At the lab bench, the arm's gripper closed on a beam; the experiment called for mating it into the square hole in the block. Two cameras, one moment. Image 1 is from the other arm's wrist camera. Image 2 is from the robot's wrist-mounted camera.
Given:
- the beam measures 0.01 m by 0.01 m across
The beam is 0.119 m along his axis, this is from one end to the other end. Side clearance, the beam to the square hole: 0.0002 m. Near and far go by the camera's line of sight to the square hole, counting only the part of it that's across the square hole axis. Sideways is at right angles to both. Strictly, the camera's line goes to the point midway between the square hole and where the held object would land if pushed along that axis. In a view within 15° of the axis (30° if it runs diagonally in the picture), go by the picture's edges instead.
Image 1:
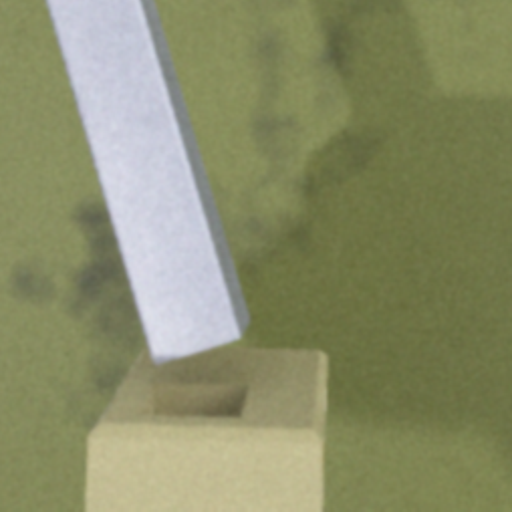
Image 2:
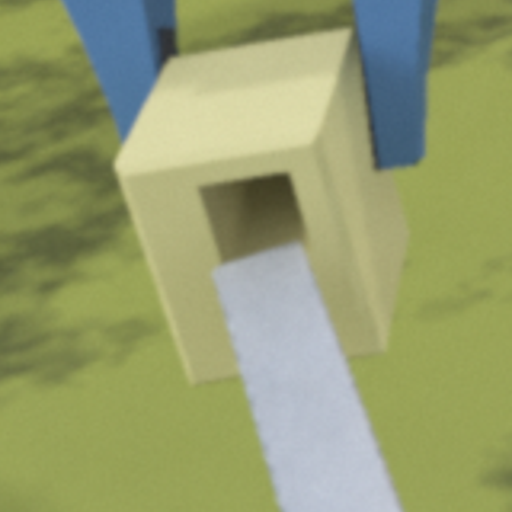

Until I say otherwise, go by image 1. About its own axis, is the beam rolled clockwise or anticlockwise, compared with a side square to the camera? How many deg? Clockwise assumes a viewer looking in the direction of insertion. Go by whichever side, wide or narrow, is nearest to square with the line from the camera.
Clockwise, 11°

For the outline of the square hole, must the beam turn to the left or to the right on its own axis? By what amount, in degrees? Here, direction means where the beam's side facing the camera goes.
Right, 1°

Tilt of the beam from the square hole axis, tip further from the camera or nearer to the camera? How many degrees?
Nearer, 5°

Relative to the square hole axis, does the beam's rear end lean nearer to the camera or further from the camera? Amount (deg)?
Further, 5°

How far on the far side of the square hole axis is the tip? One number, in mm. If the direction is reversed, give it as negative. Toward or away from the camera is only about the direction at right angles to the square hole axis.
7

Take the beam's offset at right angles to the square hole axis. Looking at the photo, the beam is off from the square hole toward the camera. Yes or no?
No

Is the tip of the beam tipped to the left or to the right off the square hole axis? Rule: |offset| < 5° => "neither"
Right

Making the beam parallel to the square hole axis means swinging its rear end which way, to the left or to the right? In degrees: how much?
Right, 19°
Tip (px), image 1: [203, 341]
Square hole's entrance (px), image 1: [196, 399]
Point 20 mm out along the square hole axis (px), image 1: [202, 208]
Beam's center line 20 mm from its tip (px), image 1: [151, 167]
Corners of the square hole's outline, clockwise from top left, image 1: [154, 383], [249, 385], [241, 417], [137, 414]
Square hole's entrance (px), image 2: [255, 218]
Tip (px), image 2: [267, 291]
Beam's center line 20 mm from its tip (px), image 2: [300, 390]
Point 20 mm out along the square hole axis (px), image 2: [219, 319]
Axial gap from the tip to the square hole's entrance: 4 mm
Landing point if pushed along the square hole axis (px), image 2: [274, 271]
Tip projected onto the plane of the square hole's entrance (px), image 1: [201, 379]

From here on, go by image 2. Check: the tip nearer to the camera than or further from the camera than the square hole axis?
Further
